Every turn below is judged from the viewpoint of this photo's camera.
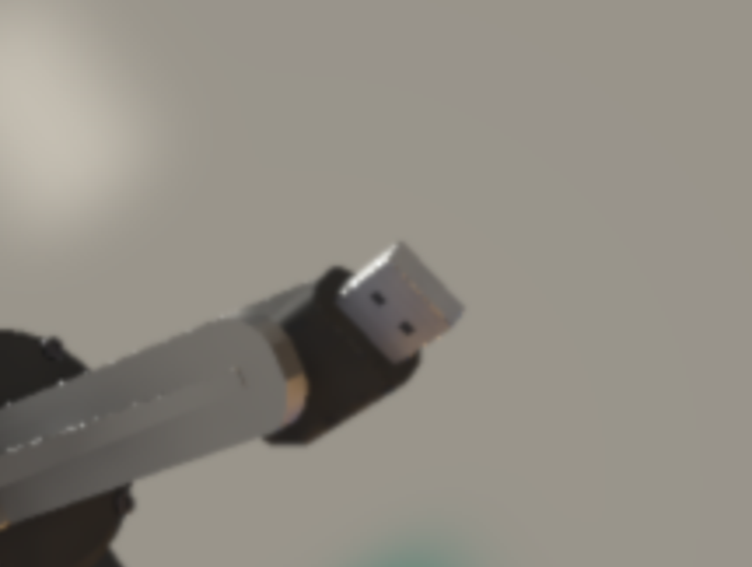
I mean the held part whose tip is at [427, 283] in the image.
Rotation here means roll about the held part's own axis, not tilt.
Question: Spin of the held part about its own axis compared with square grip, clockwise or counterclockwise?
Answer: counterclockwise
